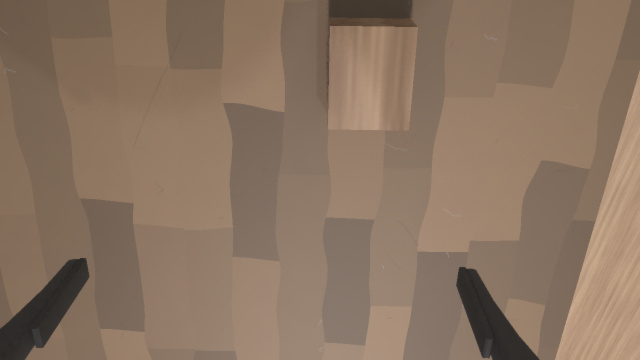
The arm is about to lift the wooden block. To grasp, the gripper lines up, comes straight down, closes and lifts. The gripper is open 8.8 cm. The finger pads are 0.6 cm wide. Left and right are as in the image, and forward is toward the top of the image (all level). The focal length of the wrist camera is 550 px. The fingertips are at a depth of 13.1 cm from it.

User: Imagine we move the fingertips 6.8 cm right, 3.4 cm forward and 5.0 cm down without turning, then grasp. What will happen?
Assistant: A finger hits the wooden block on the way in.

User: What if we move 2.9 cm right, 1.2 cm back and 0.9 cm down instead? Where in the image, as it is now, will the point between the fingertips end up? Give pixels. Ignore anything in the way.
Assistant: (388, 291)

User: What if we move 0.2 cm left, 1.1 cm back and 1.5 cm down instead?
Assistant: (271, 274)

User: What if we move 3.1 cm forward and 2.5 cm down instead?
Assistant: (276, 112)

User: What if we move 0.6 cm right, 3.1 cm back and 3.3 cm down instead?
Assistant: (303, 291)

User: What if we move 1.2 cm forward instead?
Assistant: (271, 226)
